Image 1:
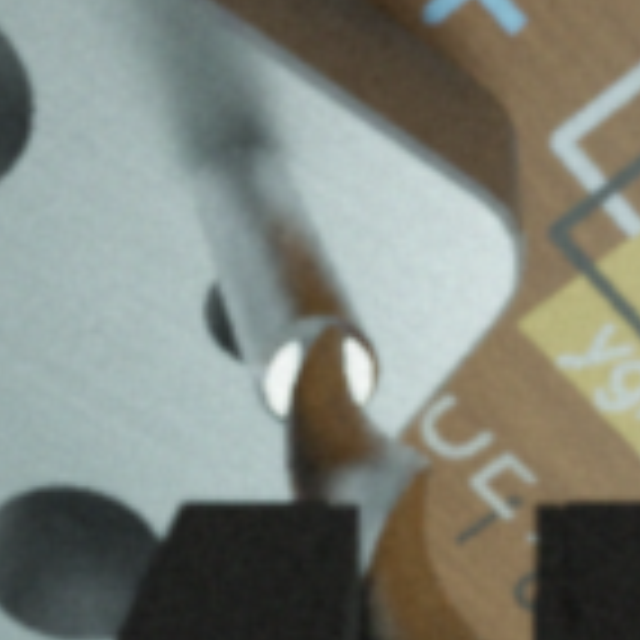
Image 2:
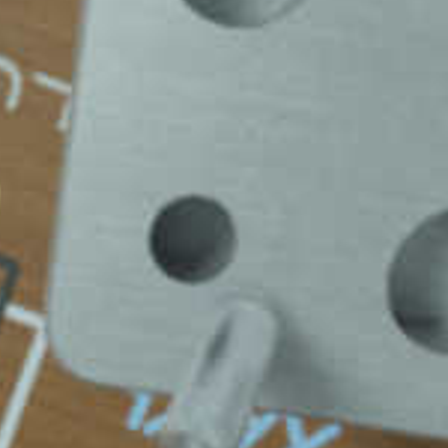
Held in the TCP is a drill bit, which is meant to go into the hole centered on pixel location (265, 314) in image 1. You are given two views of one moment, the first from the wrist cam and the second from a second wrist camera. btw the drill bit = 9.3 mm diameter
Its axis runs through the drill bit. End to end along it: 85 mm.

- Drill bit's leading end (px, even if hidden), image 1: (242, 190)
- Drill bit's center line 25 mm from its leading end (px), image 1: (288, 304)
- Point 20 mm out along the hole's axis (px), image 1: (239, 421)
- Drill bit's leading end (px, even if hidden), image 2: (245, 330)
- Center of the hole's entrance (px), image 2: (193, 240)
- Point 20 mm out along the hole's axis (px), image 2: (197, 270)
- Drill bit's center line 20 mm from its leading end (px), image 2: (219, 393)
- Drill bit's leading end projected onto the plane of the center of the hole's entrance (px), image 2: (244, 326)
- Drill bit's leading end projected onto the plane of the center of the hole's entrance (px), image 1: (245, 181)

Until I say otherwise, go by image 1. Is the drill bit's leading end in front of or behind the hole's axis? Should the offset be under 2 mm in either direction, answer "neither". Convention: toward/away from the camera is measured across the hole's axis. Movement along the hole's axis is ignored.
In front

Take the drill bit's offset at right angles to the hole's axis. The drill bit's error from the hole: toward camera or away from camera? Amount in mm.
Toward camera, 12.9 mm.

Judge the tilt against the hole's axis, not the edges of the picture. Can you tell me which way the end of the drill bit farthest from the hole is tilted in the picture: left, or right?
Right

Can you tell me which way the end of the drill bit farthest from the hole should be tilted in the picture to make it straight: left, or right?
Left

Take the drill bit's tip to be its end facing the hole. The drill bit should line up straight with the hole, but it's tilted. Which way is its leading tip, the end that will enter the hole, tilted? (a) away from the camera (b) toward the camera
a

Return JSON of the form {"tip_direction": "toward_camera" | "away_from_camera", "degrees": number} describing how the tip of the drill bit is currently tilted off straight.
{"tip_direction": "away_from_camera", "degrees": 5.9}

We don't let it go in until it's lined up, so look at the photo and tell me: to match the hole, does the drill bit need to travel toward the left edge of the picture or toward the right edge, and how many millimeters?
Toward the right edge, 5.1 mm

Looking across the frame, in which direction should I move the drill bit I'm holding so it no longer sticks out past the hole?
To the right.
